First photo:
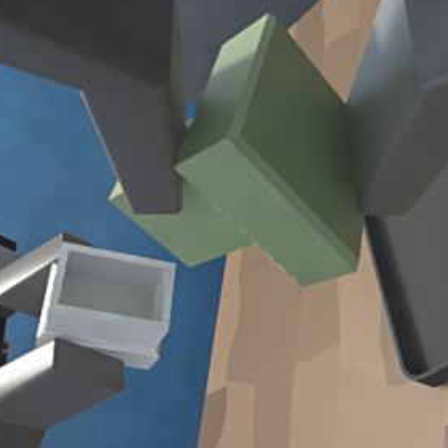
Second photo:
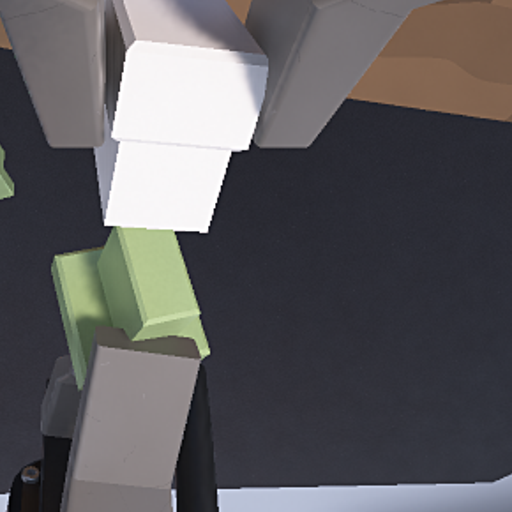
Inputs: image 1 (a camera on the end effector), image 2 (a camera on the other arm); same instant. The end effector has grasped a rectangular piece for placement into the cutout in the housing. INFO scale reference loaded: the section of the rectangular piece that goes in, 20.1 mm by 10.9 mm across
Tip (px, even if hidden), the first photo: [156, 214]
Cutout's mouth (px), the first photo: [114, 285]
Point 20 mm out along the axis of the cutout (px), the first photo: [131, 245]
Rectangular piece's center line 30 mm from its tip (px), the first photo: [290, 149]
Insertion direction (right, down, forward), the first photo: [-0.25, 0.42, 0.87]
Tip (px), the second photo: [157, 265]
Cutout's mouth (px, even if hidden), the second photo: [144, 181]
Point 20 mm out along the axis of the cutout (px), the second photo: [124, 274]
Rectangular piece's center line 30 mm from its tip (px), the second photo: [126, 310]
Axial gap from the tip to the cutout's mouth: 20.7 mm
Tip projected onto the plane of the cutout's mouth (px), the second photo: [181, 172]
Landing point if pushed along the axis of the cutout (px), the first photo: [136, 259]

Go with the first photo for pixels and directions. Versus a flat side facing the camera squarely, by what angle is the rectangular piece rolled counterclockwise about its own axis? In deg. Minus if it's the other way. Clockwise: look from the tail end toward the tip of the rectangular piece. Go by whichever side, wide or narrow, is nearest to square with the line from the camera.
32

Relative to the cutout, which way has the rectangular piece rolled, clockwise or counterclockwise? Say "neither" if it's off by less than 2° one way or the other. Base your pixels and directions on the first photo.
Clockwise

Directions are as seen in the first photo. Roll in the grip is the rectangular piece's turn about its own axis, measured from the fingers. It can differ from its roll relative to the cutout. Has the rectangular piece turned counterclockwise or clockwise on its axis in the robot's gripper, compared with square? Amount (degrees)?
Clockwise, 19°

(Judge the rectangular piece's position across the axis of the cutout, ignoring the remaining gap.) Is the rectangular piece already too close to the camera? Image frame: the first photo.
No

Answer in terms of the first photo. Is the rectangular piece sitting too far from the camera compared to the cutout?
Yes

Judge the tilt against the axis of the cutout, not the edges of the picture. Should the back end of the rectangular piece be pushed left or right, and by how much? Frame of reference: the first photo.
Left, 28°

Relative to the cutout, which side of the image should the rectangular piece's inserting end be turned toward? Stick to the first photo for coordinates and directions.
Right
